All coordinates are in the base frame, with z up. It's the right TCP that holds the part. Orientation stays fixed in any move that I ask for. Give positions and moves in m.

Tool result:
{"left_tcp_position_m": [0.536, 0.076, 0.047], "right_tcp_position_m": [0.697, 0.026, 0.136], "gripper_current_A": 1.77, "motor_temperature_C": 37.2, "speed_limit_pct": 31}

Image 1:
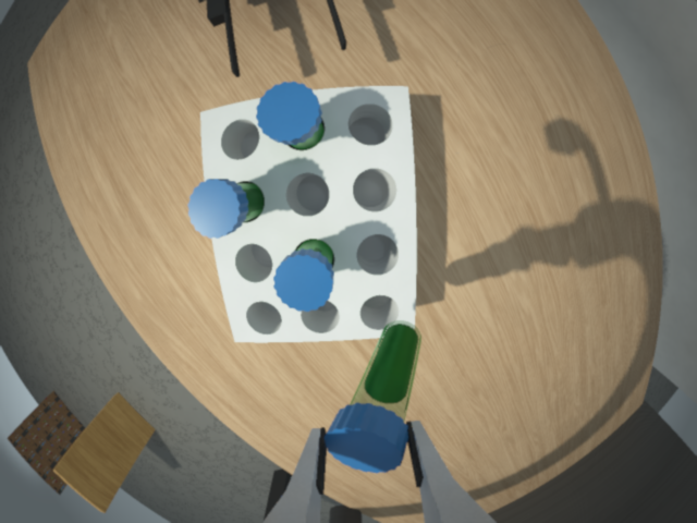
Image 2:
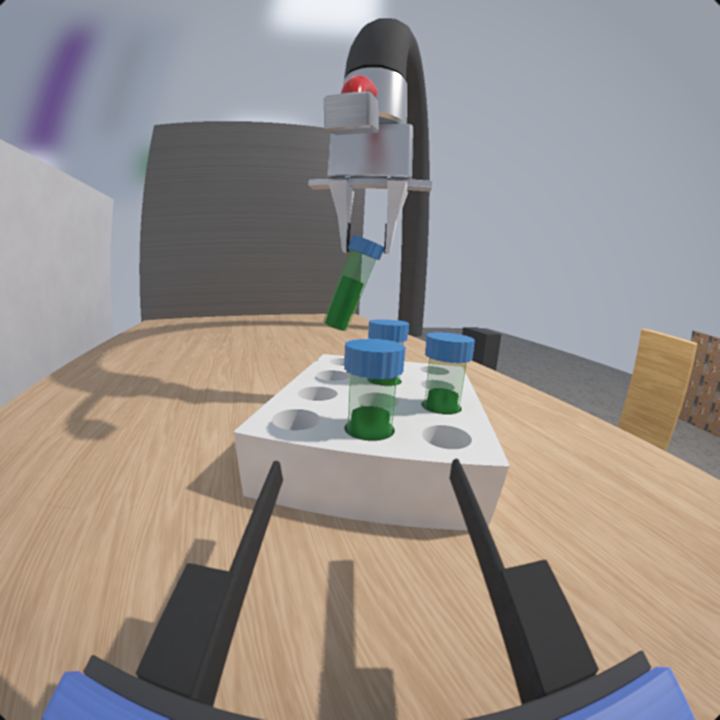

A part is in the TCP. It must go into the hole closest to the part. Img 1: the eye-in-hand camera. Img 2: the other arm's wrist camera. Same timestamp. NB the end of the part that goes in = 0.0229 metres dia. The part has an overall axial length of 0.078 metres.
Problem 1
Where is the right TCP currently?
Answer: [0.697, 0.026, 0.136]

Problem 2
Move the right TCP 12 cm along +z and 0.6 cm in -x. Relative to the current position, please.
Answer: [-0.006, 0.000, 0.120]

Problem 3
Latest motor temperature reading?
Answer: 37.2 C
